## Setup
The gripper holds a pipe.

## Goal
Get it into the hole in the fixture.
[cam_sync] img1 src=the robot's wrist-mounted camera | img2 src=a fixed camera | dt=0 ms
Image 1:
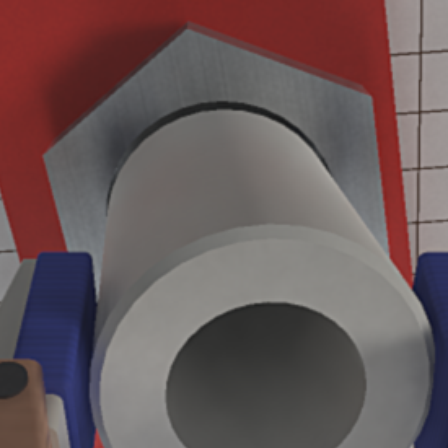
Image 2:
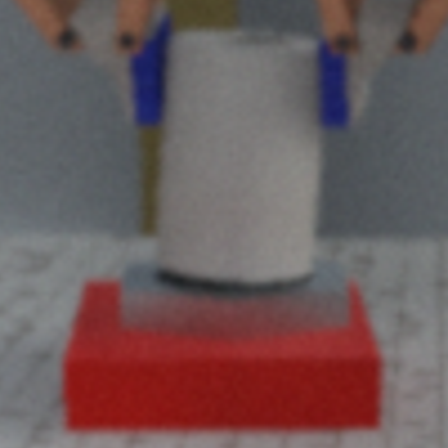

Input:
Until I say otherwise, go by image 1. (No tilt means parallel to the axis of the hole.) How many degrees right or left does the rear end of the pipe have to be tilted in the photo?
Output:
4.1° left.
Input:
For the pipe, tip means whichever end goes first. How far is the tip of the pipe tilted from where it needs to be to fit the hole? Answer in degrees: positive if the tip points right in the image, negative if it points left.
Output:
-4.1°
